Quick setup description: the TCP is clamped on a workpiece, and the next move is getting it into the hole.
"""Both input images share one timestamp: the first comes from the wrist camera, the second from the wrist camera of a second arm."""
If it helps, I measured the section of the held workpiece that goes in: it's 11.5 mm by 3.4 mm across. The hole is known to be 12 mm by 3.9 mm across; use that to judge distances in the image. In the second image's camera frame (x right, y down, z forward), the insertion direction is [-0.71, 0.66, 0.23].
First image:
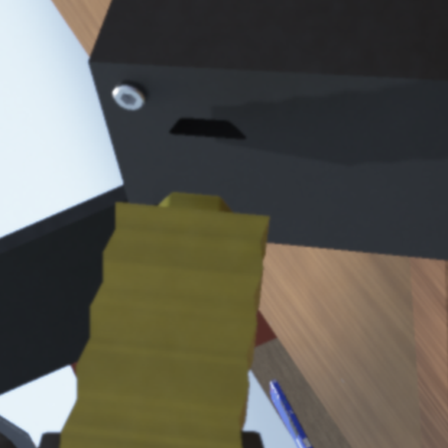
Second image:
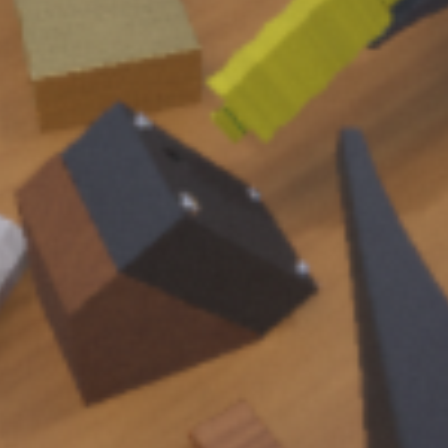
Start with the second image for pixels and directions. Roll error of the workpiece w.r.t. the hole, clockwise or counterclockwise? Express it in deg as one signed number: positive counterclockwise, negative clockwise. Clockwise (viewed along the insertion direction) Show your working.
Across its leading end, its midline runs from [208, 116] to [231, 140]
Matched to the hole, that would run from [210, 118] to [229, 138]
So it's rolled about 8° clockwise
Final answer: -8
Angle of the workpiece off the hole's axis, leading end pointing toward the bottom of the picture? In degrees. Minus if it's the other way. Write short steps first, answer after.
Leading end at [220, 128]
30 mm back along its center line: [310, 42]
If it were straight, that would be at [313, 44]
The difference has a component of 2.9 px toward the top of the picture
At about 4.21 px/mm, that's 2.9 / 4.21 = 0.7 mm
Its tail end leans asin(0.7 / 30) = 1° that way, so its leading end points toward the bottom of the picture
Final answer: 1
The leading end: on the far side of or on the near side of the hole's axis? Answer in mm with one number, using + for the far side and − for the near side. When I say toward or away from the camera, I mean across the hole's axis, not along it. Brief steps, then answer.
The second image: leading end at [220, 128], hole at [176, 157]
The first image: leading end at [195, 202], hole at [206, 128]
Let g be the gap along the axis, d the offset away from the second image's camera, and s the offset downward in the second image
s ≈ 2.0 mm
In the second image it looks 12.5 mm out along the axis: 0.97 g + 0.24 d = 12.5
In the first image it looks 10.4 mm out along the axis: 0.76 g - 0.56 d + 0.34 s = 10.4
Solving: g = 12.9 mm, d = 0.1 mm
Final answer: 0.1
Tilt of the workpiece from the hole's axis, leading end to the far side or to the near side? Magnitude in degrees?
near side, 11 deg
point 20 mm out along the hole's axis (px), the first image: [173, 234]
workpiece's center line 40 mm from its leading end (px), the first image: [156, 427]
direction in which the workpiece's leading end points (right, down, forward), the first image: [0.16, -0.79, 0.59]
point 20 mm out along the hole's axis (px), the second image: [236, 102]
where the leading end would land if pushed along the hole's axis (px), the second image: [181, 163]
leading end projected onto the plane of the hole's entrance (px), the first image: [215, 135]
